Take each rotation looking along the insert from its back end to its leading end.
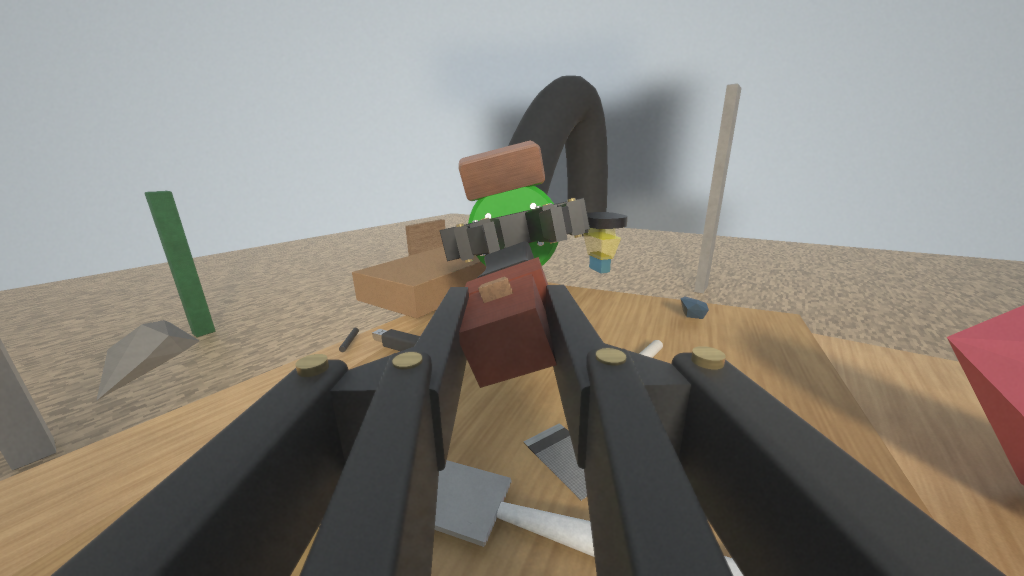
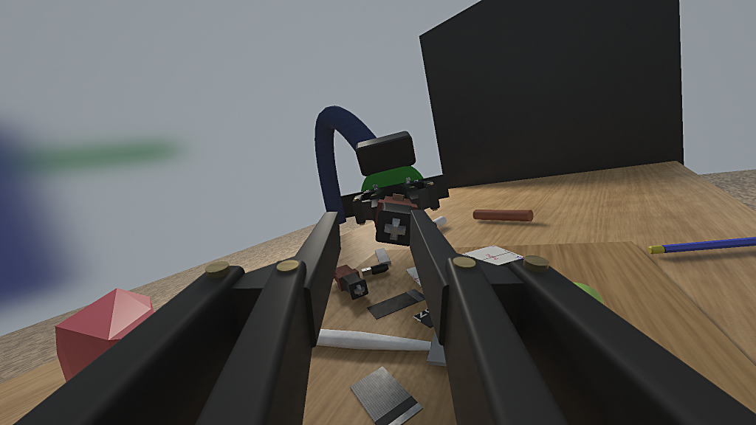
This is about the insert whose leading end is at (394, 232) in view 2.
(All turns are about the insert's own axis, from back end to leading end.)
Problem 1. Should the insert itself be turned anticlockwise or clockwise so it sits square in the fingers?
clockwise
